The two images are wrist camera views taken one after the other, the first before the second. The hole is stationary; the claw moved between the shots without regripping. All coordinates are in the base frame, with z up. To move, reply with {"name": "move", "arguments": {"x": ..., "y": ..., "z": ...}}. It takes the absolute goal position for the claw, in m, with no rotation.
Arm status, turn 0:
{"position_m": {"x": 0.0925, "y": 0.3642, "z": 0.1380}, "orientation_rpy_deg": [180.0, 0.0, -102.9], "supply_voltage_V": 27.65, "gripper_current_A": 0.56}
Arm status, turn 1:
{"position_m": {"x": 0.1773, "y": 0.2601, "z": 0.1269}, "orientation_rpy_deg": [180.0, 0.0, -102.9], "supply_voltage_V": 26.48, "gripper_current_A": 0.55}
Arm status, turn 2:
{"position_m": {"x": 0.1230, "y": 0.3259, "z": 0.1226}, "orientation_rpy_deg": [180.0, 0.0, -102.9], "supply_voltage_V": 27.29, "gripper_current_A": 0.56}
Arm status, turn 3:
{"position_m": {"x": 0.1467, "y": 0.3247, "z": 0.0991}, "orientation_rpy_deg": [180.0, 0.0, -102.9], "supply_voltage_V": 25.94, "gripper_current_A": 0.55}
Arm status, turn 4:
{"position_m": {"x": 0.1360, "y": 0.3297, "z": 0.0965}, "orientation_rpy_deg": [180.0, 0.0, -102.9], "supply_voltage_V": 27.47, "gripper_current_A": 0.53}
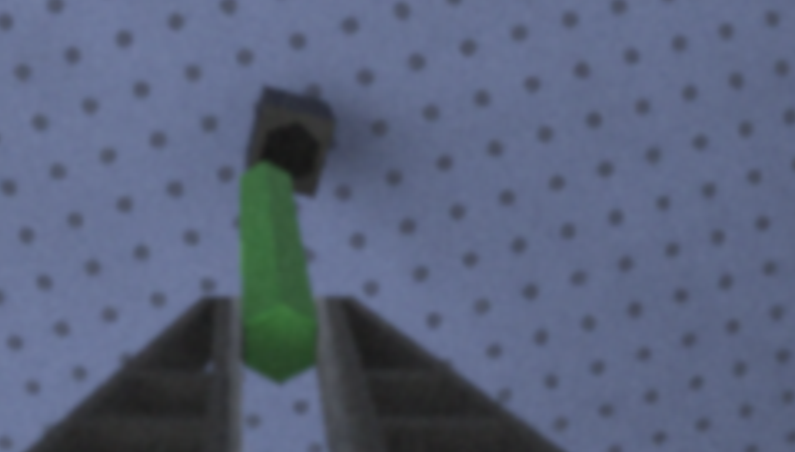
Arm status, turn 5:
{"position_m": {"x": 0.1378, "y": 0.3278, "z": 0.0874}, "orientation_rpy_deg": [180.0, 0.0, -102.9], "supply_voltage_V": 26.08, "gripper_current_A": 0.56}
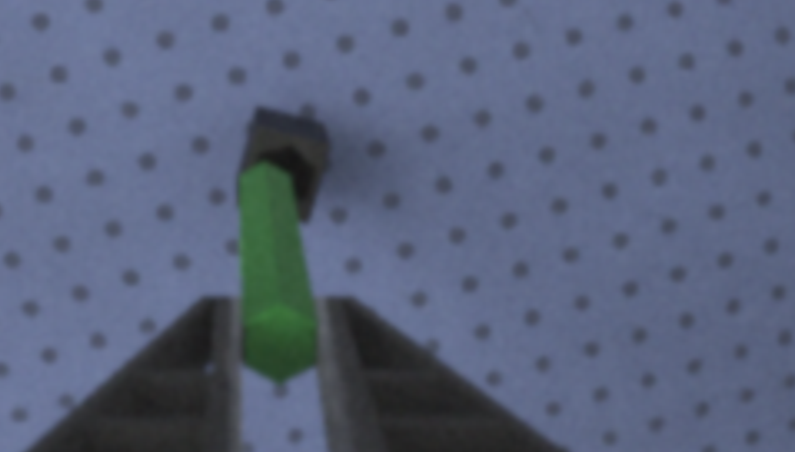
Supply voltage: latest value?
26.08 V
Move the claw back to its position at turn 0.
{"name": "move", "arguments": {"x": 0.0925, "y": 0.3642, "z": 0.1380}}
